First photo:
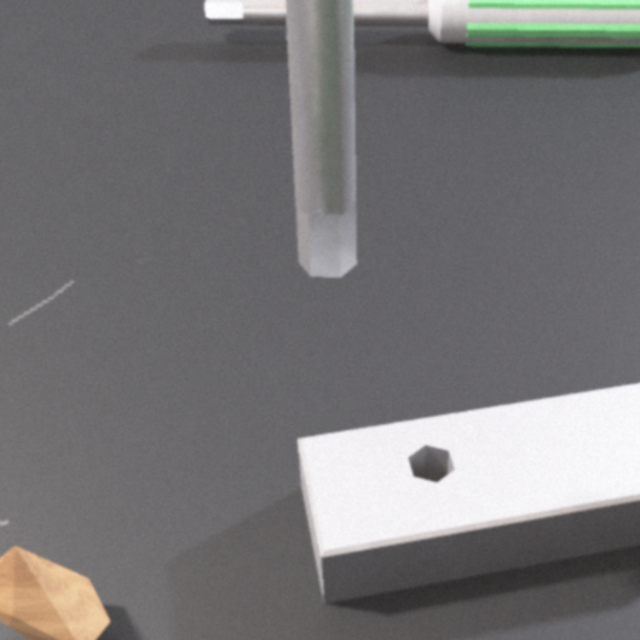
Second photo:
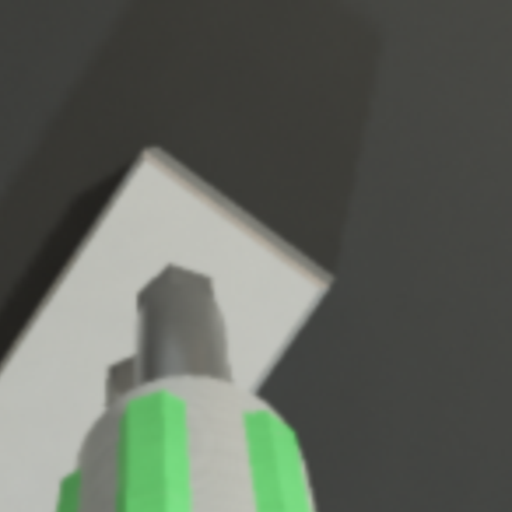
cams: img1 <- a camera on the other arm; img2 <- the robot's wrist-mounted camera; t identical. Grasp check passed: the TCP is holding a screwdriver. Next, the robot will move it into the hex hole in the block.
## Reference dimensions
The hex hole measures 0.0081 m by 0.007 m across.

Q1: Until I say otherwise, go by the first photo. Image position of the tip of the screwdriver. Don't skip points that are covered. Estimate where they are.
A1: [327, 266]
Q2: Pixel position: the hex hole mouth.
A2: [431, 463]
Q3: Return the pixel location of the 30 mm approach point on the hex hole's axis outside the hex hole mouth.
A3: [437, 333]
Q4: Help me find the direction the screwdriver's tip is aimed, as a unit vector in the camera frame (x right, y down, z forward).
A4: [-0.01, 0.82, 0.57]
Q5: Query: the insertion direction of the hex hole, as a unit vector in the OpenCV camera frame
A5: [-0.01, 0.72, 0.69]
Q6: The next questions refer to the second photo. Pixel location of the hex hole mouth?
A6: [138, 390]
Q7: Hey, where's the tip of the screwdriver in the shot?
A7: [179, 304]
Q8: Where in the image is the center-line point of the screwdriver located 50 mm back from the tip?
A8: [187, 447]
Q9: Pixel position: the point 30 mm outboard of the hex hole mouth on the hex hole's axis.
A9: [104, 426]
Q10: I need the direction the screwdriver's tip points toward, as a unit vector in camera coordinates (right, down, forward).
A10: [-0.09, -0.40, 0.91]
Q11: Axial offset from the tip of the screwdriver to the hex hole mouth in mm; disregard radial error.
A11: 46 mm
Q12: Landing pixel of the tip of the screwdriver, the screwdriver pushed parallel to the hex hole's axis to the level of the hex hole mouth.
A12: [220, 267]
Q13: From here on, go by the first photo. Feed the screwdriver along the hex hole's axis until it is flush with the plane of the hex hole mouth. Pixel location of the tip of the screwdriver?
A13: [337, 480]
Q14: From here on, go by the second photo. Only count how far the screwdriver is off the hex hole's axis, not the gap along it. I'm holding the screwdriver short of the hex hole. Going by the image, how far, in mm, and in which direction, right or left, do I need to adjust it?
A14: 9 mm, left
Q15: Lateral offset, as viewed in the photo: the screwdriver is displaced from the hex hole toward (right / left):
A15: Right
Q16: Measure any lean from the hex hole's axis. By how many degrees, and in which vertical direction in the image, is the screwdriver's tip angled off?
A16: 6.6° up
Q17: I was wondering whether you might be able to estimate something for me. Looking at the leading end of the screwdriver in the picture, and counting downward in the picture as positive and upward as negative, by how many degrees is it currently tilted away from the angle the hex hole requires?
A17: -6.6°
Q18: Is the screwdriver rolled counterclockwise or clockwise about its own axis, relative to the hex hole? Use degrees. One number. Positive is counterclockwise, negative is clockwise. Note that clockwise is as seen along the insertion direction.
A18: 16.2
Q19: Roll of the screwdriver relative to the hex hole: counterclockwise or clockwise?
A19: Counterclockwise
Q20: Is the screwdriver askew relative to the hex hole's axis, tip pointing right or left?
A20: Left
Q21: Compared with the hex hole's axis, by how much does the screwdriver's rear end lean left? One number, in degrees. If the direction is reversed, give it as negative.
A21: -5.8
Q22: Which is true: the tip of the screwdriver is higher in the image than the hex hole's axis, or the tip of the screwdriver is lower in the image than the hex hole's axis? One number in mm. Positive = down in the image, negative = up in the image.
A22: -13
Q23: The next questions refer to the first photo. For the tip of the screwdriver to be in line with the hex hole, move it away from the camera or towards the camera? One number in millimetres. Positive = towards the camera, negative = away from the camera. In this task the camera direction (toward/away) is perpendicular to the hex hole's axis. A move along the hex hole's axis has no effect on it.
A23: -3
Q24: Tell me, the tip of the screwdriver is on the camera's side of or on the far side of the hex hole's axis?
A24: Camera's side
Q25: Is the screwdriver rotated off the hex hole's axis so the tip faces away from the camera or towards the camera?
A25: Towards
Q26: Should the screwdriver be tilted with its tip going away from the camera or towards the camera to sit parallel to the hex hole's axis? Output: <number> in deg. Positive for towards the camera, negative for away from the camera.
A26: -8.8
